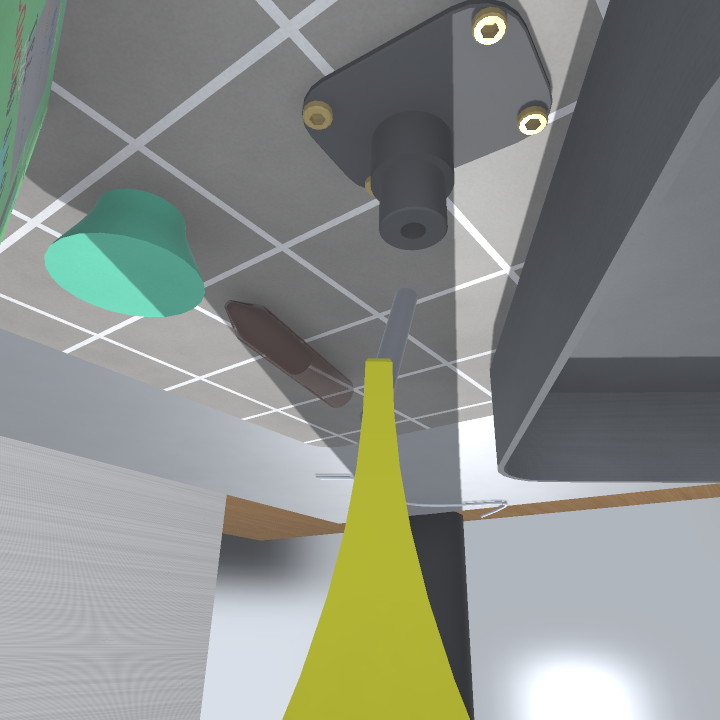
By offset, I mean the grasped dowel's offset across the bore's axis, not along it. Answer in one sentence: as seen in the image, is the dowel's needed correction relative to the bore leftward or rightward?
Its needed correction is rightward.

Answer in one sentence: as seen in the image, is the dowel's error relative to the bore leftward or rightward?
Its error is leftward.

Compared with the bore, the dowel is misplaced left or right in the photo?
Left

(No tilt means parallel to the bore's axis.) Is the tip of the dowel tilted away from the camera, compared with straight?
Yes

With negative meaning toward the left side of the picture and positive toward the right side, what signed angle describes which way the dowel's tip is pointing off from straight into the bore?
+10°

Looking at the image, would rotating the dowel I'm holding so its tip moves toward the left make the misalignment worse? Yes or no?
No
